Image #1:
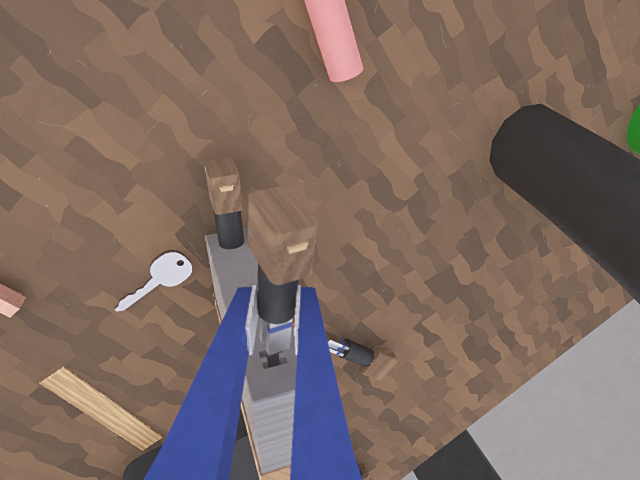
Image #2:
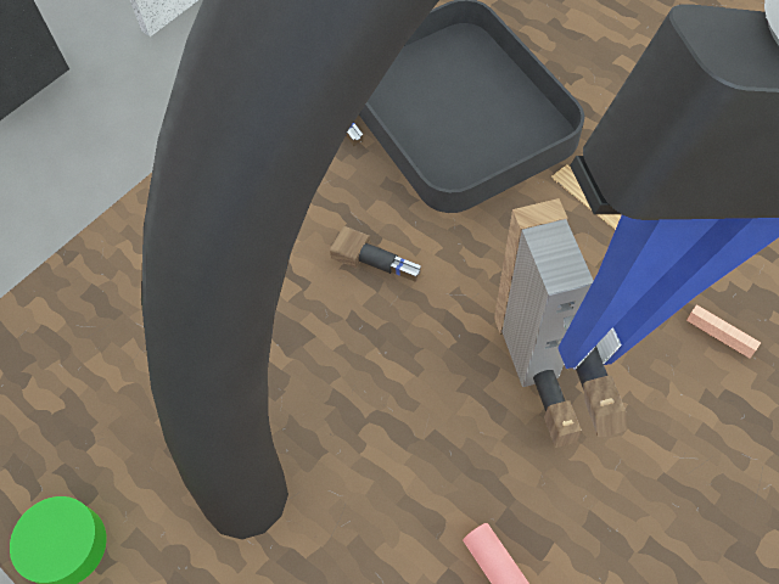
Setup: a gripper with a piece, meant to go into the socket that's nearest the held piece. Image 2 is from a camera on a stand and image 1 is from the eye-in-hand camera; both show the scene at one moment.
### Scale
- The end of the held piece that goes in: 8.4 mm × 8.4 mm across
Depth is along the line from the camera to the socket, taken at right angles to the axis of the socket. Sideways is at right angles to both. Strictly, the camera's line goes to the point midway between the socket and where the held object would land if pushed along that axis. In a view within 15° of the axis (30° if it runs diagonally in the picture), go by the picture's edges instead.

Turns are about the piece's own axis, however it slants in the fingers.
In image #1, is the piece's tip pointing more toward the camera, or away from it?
Away
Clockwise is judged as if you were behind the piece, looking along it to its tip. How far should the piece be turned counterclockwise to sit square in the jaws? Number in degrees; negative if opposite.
-28
